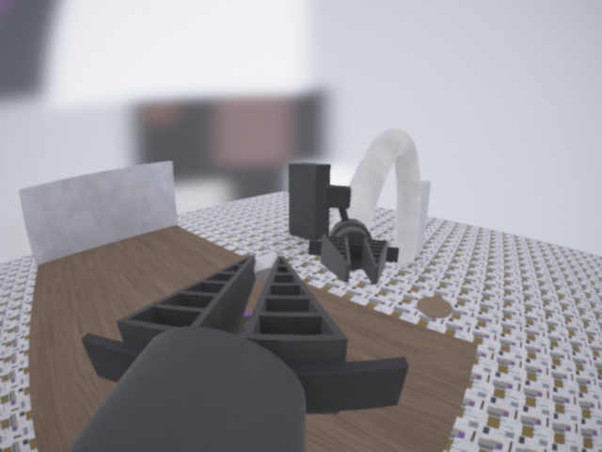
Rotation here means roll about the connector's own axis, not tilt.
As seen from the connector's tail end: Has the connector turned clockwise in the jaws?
No

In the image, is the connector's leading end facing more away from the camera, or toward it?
Away
